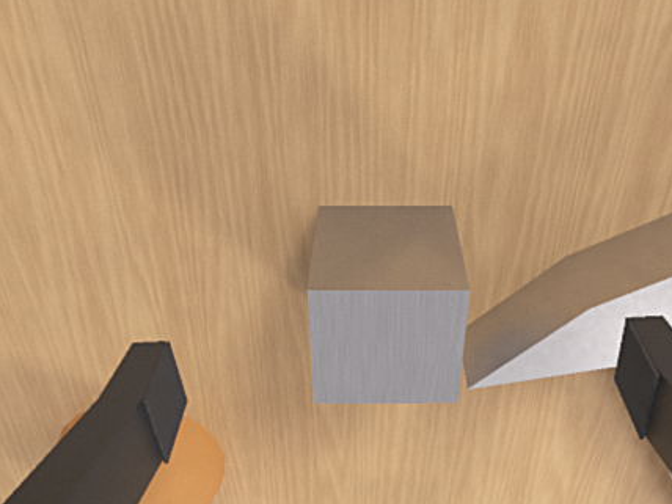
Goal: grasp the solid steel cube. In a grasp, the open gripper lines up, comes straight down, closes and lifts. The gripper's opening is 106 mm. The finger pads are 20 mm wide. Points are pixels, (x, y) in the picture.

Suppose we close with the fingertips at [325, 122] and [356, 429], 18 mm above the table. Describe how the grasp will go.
It's held firmly, and lifts cleanly.
